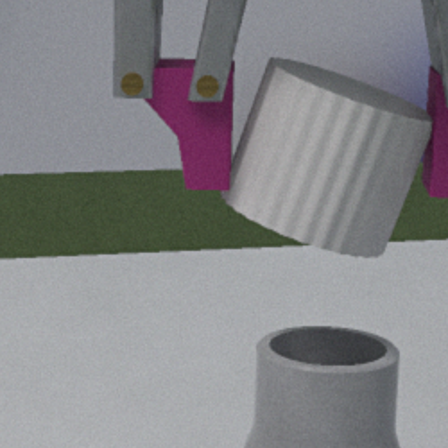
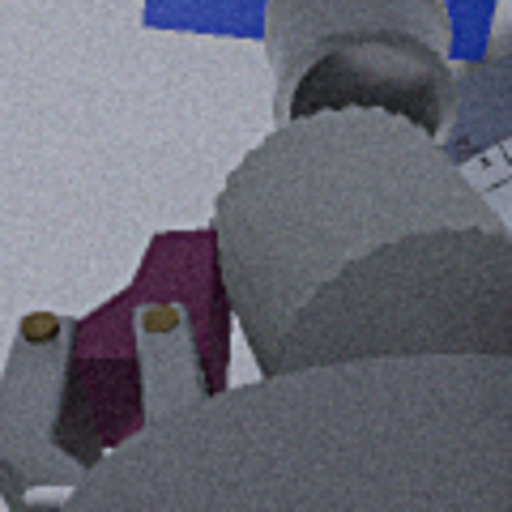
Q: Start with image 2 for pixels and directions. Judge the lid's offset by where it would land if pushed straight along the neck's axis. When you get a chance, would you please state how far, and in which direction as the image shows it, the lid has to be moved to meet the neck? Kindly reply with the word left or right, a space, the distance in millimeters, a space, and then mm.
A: right 6.7 mm
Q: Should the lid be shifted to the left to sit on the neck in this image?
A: No
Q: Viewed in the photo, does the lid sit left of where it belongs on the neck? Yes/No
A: Yes
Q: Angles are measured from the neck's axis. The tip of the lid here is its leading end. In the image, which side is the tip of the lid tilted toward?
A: Left
